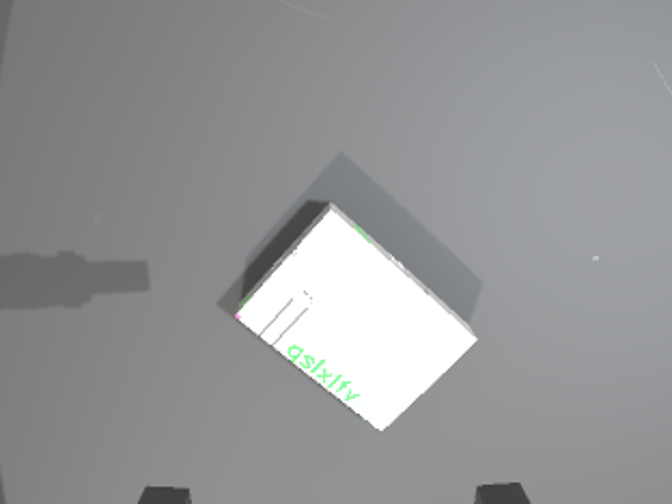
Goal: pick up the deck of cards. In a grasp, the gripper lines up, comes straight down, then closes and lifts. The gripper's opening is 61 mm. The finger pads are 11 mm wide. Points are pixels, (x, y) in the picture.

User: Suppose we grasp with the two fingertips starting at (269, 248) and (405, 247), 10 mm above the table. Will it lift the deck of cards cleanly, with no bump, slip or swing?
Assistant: No.
